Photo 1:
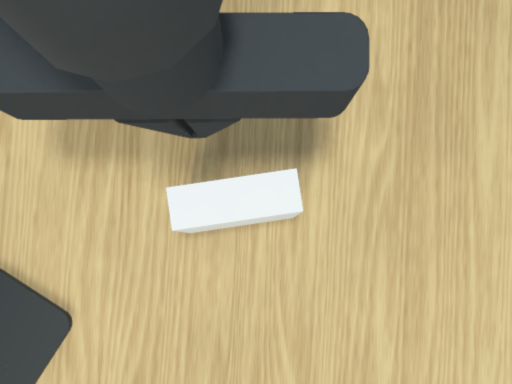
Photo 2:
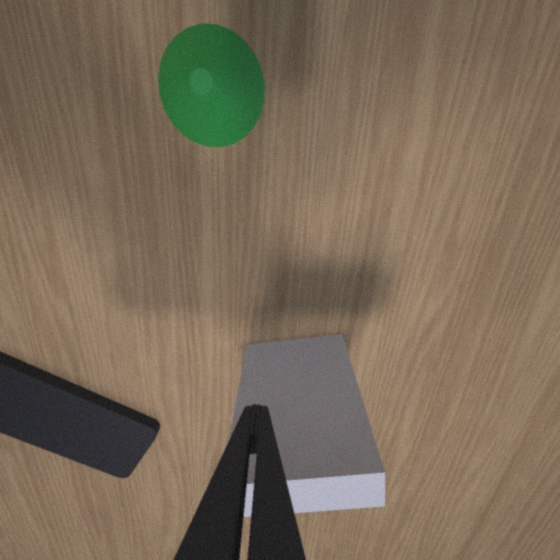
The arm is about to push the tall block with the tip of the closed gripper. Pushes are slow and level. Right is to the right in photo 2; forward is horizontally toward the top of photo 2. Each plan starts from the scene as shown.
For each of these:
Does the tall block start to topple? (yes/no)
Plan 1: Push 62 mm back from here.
yes
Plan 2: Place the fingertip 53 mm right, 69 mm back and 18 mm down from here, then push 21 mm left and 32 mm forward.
yes
